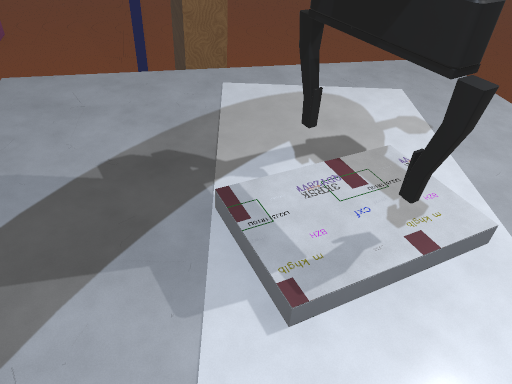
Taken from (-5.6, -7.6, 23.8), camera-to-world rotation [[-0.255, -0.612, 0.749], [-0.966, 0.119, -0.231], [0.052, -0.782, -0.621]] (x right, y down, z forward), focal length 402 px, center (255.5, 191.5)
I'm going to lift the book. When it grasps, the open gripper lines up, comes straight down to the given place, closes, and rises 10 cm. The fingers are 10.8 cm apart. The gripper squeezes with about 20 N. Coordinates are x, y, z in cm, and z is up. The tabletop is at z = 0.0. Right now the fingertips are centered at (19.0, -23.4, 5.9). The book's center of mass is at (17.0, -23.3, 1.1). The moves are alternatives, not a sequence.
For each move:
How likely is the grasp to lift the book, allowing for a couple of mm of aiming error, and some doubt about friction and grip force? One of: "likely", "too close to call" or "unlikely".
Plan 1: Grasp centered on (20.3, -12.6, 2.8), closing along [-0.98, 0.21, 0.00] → unlikely
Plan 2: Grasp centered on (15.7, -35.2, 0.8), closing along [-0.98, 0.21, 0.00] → unlikely
